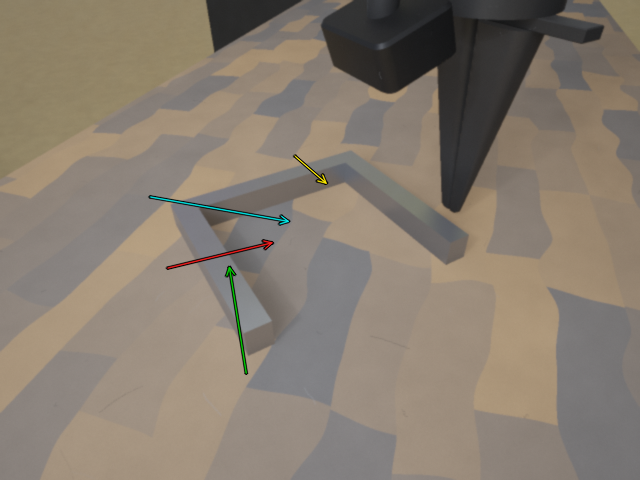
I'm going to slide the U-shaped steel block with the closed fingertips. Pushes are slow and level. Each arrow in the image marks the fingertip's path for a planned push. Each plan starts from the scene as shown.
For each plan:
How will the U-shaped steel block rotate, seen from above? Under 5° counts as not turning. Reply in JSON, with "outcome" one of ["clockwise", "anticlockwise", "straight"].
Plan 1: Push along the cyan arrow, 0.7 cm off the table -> {"outcome": "anticlockwise"}
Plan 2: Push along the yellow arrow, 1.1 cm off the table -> {"outcome": "clockwise"}
